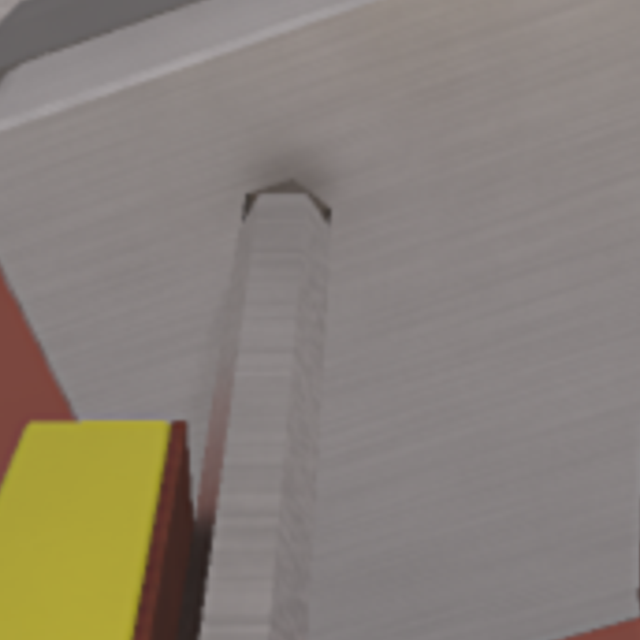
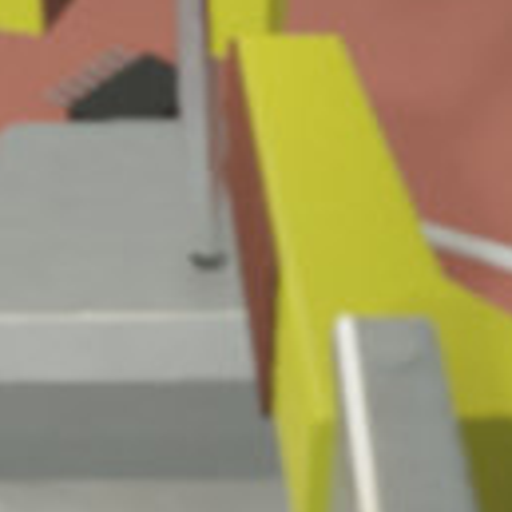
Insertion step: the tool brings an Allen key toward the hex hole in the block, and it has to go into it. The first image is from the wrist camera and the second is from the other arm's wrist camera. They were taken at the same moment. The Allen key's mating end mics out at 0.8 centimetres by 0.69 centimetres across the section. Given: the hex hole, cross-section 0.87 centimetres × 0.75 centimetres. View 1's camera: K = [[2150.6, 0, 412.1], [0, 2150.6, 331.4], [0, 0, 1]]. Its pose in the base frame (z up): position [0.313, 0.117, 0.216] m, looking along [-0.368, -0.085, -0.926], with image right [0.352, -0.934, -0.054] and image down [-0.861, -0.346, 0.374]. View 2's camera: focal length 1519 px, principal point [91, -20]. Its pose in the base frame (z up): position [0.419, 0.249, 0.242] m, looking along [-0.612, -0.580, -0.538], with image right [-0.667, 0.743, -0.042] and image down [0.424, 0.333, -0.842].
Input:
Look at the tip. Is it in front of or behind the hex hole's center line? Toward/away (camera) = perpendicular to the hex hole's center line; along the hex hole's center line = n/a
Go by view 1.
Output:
In front
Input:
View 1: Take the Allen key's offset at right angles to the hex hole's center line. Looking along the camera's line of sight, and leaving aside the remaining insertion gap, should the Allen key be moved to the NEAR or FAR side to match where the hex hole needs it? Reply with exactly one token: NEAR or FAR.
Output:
FAR
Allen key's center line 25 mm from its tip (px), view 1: [270, 365]
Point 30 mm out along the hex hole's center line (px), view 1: [257, 392]
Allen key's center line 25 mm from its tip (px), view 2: [201, 135]
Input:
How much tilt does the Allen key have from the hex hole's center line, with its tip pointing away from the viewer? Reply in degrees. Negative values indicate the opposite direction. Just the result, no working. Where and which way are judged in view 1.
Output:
0.8
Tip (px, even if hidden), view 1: [285, 228]
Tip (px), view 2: [206, 246]
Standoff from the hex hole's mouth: 3.5 mm
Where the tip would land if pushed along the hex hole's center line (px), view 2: [206, 261]
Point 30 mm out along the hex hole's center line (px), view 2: [208, 124]
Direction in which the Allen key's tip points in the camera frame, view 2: [0.07, 0.89, 0.44]
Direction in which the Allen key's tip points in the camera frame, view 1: [-0.01, -0.46, 0.89]
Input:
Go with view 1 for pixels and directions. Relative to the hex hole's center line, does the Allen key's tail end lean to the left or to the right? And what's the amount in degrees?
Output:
1.4 degrees right
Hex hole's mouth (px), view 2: [209, 257]
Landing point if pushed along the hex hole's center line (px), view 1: [287, 211]
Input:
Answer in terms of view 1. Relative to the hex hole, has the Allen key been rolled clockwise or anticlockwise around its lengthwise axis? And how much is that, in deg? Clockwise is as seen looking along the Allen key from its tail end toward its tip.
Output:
19.4 degrees clockwise
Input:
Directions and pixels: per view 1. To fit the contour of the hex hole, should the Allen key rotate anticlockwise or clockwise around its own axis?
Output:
Anticlockwise
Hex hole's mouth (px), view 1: [285, 224]
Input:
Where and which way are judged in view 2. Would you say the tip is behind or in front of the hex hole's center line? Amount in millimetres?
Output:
1.1 mm in front
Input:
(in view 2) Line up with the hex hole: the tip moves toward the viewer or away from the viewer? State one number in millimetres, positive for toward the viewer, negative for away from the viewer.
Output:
-1.1
